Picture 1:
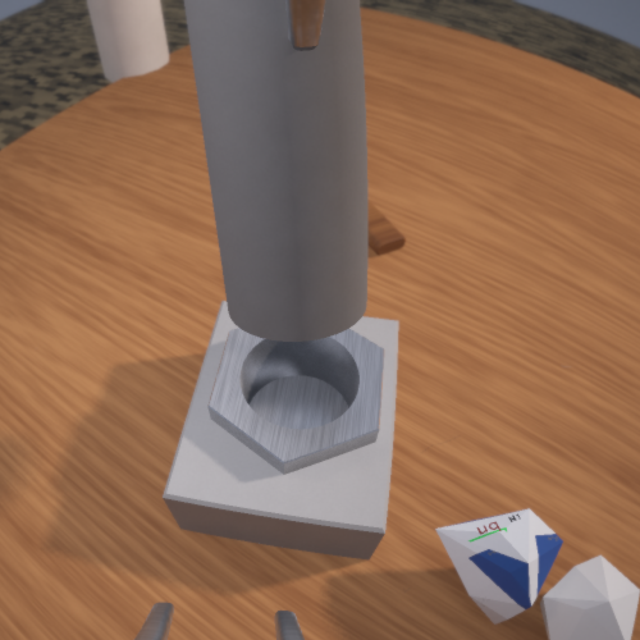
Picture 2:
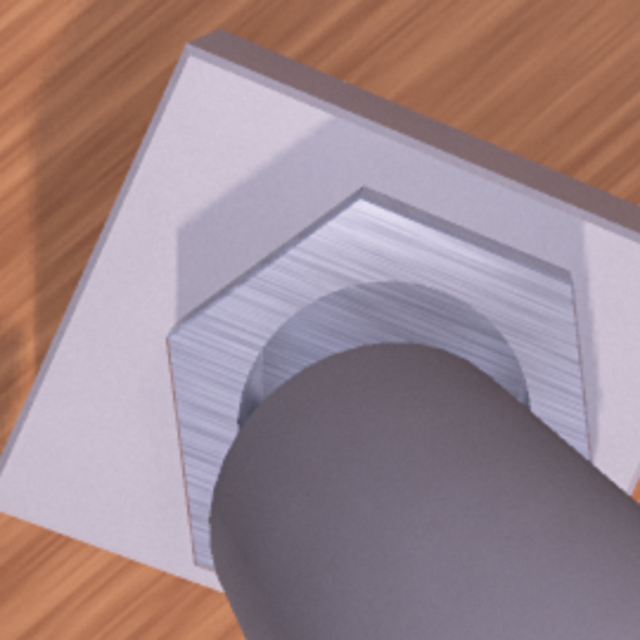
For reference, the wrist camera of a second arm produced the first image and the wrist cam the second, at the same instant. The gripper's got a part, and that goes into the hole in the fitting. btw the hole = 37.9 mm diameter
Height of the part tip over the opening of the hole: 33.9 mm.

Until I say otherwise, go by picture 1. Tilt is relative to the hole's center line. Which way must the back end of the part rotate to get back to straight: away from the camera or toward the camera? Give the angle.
Toward the camera, 17.2°

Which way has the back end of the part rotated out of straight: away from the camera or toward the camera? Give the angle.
Away from the camera, 17.2°

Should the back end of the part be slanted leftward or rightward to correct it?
It should be slanted rightward.

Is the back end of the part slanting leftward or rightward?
It slants leftward.

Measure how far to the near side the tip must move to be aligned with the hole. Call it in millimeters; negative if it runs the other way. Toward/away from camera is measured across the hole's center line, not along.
0.3
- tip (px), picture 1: (297, 302)
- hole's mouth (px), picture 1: (299, 376)
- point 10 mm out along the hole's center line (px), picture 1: (300, 357)
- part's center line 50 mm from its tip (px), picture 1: (283, 111)
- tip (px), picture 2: (378, 503)
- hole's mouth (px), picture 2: (386, 423)
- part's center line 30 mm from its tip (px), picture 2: (459, 610)
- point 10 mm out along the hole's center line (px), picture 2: (382, 446)
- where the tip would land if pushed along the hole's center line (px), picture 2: (391, 415)
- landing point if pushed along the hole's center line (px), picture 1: (296, 375)
